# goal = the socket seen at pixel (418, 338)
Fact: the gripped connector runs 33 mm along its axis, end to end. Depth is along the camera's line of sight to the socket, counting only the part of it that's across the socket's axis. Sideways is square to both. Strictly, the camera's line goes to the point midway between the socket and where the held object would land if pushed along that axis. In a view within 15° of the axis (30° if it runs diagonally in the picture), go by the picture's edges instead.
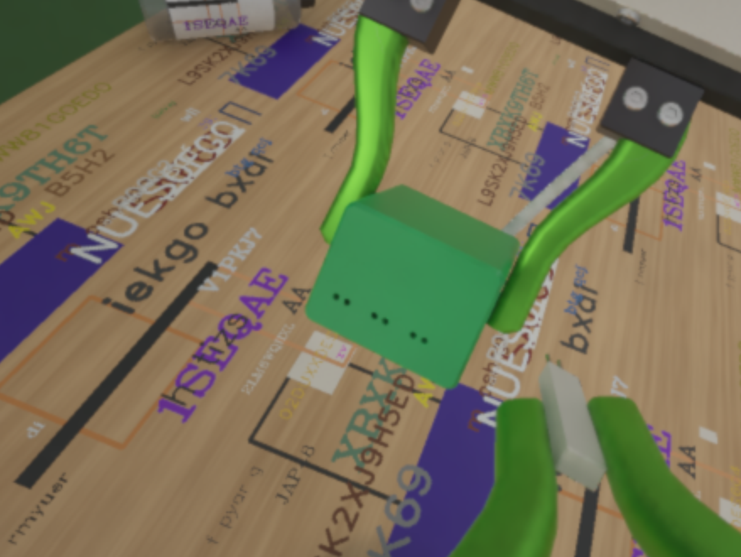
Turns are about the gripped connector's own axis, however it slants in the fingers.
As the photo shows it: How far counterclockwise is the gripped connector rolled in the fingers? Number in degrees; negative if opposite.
-31

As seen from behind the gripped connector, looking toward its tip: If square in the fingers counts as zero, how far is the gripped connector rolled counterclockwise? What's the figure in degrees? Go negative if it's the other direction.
-31
